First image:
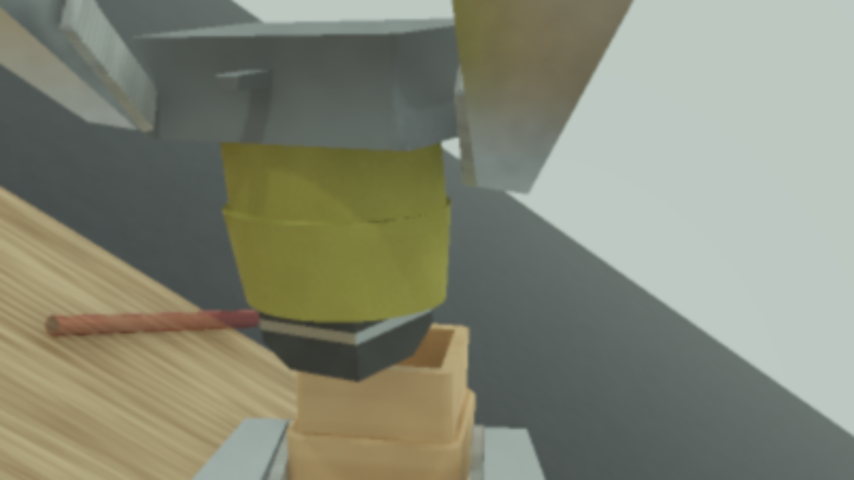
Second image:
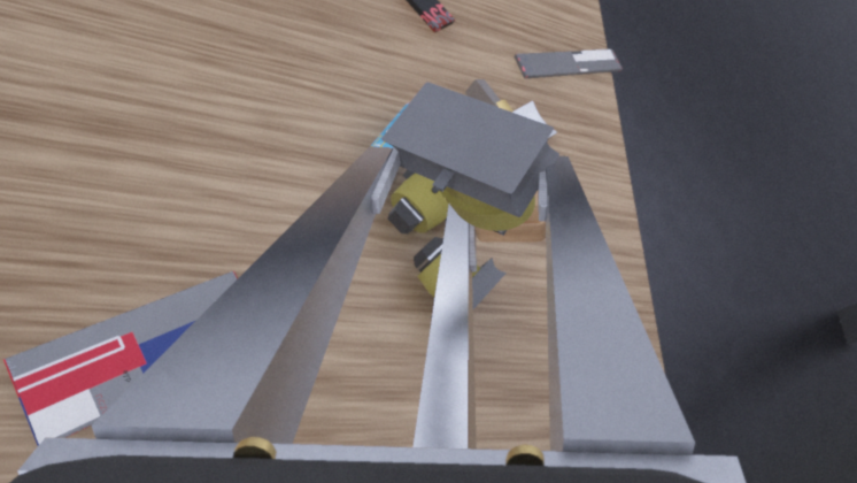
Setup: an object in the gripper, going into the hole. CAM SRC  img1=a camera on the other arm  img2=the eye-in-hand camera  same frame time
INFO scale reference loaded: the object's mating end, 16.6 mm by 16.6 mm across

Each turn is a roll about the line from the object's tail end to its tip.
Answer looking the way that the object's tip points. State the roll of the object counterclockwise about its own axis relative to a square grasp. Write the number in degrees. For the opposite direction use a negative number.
-28
